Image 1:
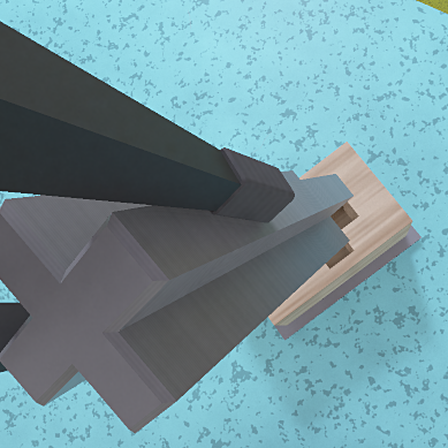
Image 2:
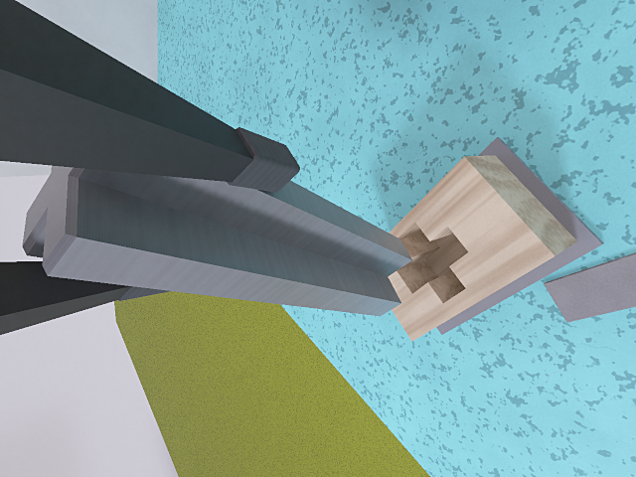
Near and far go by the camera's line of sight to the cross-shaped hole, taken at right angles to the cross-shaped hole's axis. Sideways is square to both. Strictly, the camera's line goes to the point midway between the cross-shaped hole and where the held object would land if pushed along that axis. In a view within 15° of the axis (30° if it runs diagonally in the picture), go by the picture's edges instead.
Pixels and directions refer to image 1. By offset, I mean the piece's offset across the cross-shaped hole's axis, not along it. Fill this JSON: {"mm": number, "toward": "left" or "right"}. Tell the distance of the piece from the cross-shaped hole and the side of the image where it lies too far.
{"mm": 2.7, "toward": "right"}

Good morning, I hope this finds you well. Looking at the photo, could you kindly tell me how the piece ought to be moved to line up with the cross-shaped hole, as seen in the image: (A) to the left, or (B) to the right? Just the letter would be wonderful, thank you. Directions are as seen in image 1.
A

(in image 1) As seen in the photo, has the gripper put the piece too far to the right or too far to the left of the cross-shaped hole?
It has put it too far to the right.

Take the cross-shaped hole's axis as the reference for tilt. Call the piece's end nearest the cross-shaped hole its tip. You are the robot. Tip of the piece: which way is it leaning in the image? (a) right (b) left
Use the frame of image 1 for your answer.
a

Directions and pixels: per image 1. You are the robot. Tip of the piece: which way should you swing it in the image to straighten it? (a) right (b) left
b

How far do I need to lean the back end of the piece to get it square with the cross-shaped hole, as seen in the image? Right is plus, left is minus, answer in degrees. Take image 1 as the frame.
10°

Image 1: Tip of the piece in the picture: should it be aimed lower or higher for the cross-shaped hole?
lower

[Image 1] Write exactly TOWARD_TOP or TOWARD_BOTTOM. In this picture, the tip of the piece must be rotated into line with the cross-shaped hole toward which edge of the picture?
TOWARD_BOTTOM

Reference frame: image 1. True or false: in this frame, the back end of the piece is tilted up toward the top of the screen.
False

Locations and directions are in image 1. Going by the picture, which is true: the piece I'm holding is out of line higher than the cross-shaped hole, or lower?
lower

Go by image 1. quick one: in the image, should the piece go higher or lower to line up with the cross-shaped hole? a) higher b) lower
a

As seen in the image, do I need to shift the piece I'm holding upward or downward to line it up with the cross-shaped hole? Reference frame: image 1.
upward
